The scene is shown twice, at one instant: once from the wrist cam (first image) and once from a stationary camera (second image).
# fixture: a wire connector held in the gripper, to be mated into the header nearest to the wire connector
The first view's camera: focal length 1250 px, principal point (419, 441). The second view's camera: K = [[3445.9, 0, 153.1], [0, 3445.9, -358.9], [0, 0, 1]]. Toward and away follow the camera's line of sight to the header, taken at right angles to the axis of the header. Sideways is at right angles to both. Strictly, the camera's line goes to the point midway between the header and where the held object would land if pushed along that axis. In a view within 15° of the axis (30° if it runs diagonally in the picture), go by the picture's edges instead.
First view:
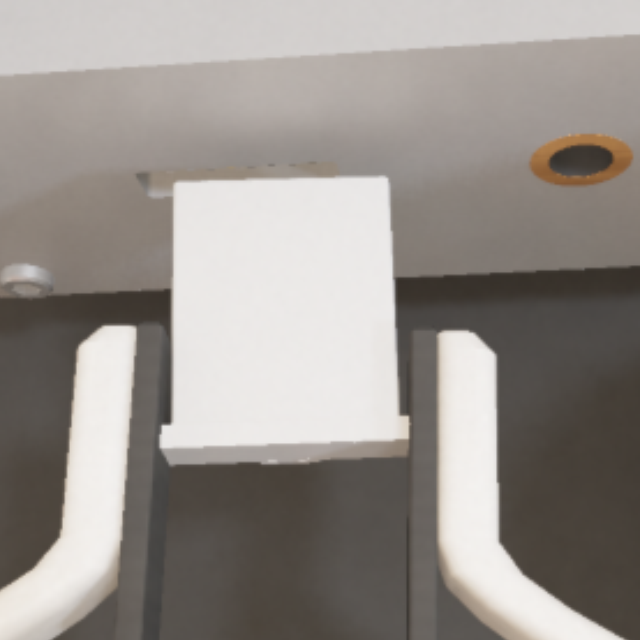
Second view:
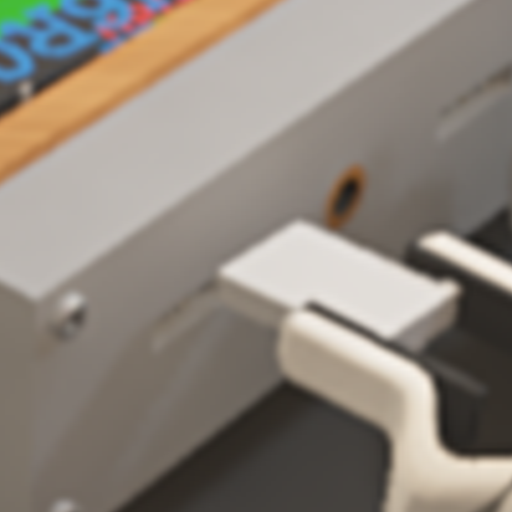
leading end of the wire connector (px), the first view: (282, 189)
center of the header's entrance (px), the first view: (240, 180)
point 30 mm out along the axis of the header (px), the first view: (230, 480)
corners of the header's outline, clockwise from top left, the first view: (133, 173), (336, 161), (343, 186), (149, 197)
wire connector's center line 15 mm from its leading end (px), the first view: (285, 344)
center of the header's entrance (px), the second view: (200, 303)
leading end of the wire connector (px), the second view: (256, 260)
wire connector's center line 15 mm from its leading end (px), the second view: (350, 304)
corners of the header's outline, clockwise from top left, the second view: (155, 321), (245, 255), (244, 285), (153, 352)
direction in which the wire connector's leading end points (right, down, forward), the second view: [-0.80, -0.29, 0.53]
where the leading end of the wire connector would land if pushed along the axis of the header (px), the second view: (227, 245)
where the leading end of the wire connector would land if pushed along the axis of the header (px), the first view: (283, 142)
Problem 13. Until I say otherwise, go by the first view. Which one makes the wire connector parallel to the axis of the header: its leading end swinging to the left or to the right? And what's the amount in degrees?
2.1 deg right
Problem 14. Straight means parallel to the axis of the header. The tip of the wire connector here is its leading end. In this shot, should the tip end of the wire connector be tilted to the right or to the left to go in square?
It should be tilted to the right.
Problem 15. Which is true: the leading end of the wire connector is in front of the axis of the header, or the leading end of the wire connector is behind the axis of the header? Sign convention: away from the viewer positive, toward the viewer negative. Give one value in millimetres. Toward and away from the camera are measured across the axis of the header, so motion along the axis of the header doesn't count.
-7.3
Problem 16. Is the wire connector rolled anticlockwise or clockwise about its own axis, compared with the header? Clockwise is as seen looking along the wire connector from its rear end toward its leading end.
clockwise
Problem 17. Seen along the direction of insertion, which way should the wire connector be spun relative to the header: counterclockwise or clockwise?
It should be spun counterclockwise.
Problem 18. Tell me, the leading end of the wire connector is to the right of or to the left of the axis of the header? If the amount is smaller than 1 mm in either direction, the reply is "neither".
right
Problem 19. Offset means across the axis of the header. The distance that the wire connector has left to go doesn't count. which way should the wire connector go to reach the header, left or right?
left
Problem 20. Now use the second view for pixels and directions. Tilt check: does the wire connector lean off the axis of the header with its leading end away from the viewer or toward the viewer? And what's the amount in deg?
1.6 deg toward
